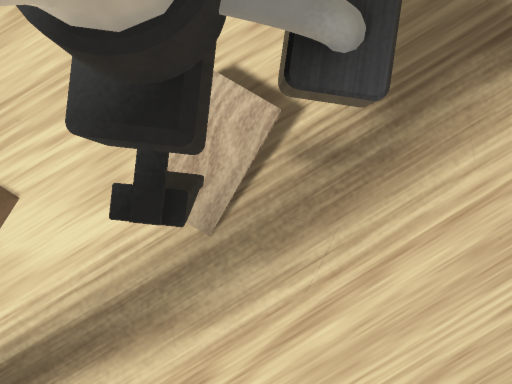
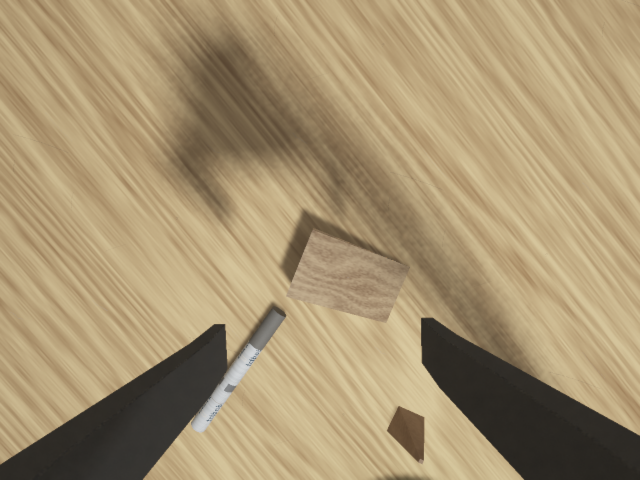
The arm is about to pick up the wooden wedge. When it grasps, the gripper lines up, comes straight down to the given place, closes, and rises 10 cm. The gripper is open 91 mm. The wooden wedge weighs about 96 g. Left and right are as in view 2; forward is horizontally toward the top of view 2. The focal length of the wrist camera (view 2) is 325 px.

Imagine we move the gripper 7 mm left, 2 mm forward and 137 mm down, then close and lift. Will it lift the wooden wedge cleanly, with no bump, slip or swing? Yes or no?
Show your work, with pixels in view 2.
Open fingertips: (262, 284) and (364, 280)
Their height above the table: 30 mm
Way in: clear.
The fingers overlap it by 19 mm from their tips.
They meet a corner or a slope.
That's too steep for friction to hold.
Answer: No

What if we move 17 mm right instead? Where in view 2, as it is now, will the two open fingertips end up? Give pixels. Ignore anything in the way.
(263, 346) and (458, 340)

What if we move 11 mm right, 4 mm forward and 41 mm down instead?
(264, 312) and (417, 307)

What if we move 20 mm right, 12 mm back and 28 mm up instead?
(257, 406) and (495, 399)
